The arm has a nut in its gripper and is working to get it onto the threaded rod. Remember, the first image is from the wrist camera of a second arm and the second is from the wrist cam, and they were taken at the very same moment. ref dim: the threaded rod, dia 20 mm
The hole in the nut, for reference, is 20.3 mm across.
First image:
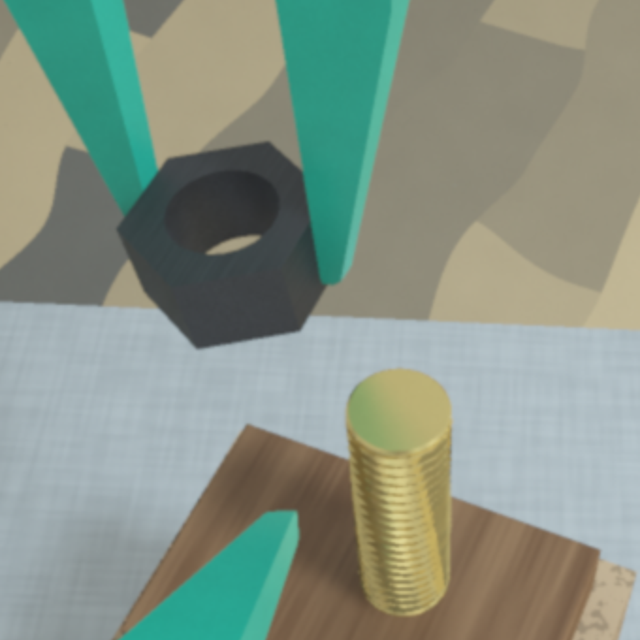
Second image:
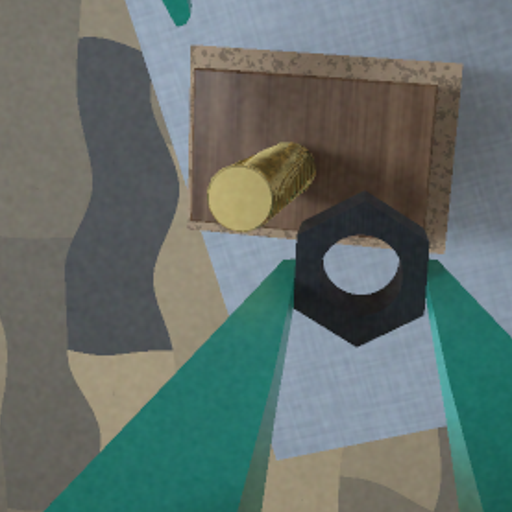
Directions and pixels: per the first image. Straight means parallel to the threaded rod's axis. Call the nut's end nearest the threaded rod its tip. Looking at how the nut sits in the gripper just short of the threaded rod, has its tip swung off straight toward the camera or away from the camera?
Its tip has swung 2° toward the camera.

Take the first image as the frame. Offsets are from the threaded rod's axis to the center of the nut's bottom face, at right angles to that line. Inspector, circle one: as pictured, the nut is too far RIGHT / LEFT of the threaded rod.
Left

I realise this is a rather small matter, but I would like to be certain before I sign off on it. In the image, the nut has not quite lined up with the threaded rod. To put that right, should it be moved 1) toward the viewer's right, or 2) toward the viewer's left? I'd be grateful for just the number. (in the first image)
1

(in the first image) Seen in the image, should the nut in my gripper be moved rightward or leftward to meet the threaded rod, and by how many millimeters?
Rightward, 25.1 mm

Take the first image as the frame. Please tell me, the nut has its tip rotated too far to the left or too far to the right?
Too far to the right.

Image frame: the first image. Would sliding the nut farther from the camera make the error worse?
Yes

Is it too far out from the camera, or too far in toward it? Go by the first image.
Too far out from the camera, 28.1 mm.

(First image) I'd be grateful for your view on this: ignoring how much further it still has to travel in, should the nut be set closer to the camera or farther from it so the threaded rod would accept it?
closer
